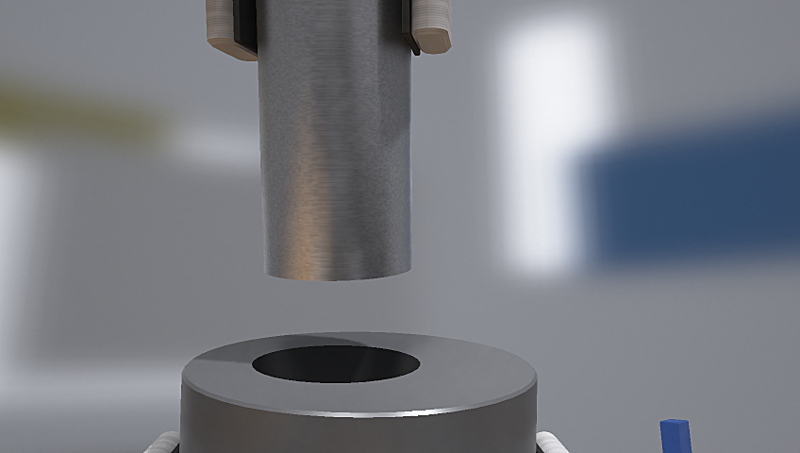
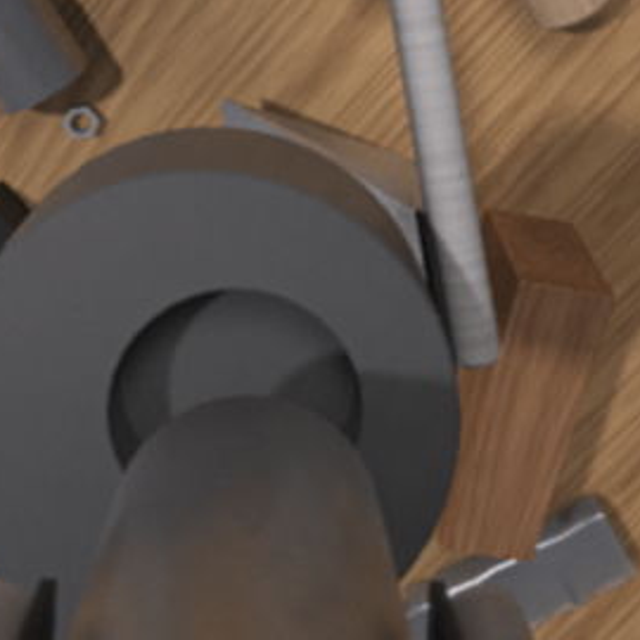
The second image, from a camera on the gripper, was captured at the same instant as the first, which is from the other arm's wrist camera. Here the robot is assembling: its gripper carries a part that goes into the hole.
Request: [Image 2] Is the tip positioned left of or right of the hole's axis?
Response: right
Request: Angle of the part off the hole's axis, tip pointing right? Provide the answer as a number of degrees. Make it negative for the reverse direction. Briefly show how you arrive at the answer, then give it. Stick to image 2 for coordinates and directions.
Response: Tip at (246, 528)
20 mm back along its center line: (243, 599)
If it were straight, that would be at (241, 622)
The difference has a component of 1.3 px right
At about 10.34 px/mm, that's 1.3 / 10.34 = 0.1 mm
Its tail end leans asin(0.1 / 20) = 0° that way
Final answer: 0
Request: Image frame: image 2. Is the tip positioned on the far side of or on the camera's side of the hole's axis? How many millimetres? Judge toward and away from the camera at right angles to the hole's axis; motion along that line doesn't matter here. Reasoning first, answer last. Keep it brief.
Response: Image 2: tip at (246, 528), hole at (235, 412)
Image 1: tip at (338, 267), hole at (337, 361)
Let g be the gap along the axis, d the offset away from image 2's camera, and s the offset to the right in image 2
s ≈ 2.2 mm
In image 2 it looks 12.4 mm out along the axis: 0.36 g + 0.93 d - 0.02 s = 12.4
In image 1 it looks 18.6 mm out along the axis: 0.98 g + 0.21 d + 0.06 s = 18.6
Solving: g = 17.4 mm, d = 6.6 mm
Final answer: 6.6 mm to the far side
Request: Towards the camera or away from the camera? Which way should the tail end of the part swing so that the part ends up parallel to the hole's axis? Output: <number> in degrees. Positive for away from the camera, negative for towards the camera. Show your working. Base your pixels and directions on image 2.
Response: Tip at (246, 528)
20 mm back along its center line: (243, 599)
If it were straight, that would be at (241, 622)
The difference has a component of 22.0 px towards the camera
At about 9.75 px/mm, that's 22.0 / 9.75 = 2.3 mm
Its tail end leans asin(2.3 / 20) = 7° that way, so its tip points away from the camera
Final answer: 7
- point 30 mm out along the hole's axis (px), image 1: (341, 203)
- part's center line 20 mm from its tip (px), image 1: (337, 168)
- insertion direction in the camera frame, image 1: [-0.02, 1.00, -0.02]
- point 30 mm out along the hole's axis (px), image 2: (225, 522)
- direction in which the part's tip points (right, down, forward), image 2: [-0.07, -0.01, 1.00]
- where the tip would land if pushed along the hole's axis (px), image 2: (249, 464)
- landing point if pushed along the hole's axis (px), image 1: (336, 353)
